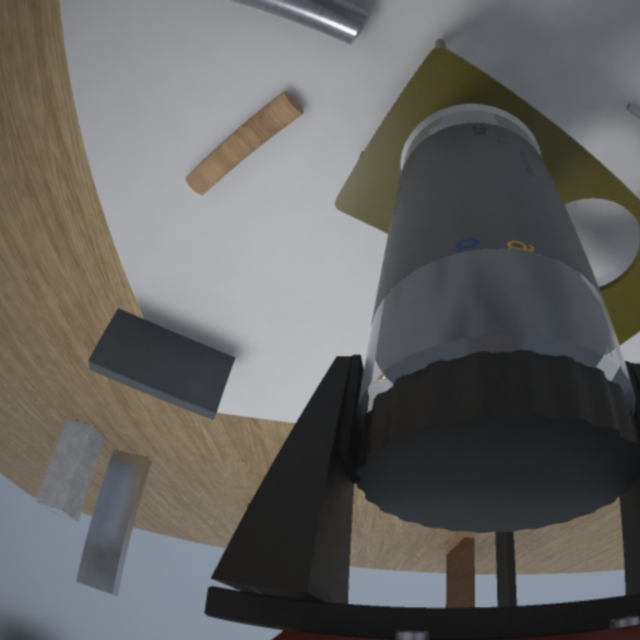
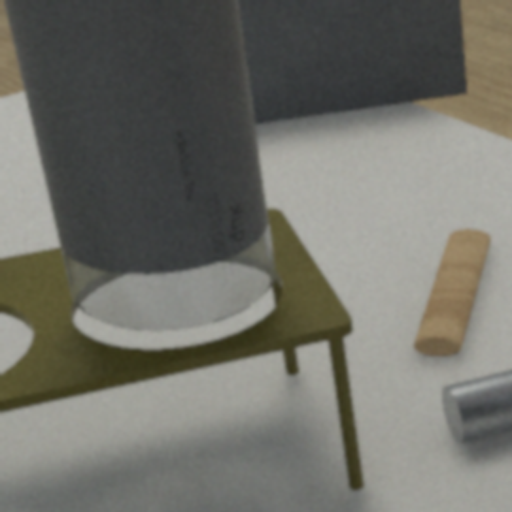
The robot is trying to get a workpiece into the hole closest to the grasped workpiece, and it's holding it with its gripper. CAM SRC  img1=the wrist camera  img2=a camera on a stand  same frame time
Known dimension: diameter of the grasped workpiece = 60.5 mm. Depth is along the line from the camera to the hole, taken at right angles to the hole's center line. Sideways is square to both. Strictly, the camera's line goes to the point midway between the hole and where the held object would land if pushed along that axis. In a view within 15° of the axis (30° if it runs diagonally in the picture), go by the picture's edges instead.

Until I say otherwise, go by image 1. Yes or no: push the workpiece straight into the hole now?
Yes. It's lined up and straight, so push it straight in.
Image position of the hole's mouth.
(472, 170)
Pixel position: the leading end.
(472, 173)
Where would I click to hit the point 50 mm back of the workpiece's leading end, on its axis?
(480, 232)
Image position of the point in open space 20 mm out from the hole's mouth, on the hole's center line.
(475, 190)
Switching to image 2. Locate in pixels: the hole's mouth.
(178, 296)
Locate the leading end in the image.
(175, 286)
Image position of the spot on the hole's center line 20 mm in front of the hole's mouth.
(166, 237)
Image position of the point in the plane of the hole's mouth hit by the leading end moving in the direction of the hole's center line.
(178, 296)
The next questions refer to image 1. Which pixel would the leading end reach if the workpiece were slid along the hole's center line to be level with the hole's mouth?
(472, 170)
